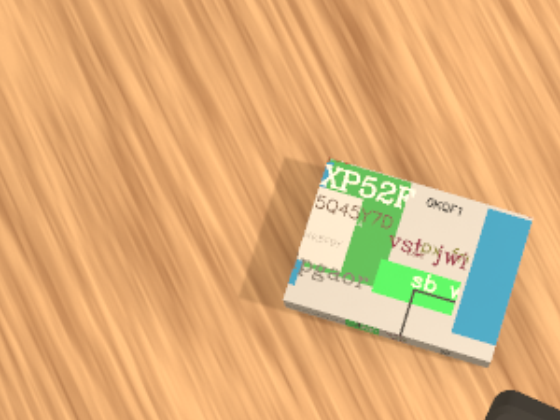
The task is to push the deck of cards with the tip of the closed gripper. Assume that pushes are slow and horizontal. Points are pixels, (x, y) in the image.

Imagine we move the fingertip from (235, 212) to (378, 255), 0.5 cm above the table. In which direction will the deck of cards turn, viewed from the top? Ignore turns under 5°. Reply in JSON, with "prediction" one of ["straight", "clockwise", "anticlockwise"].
{"prediction": "straight"}
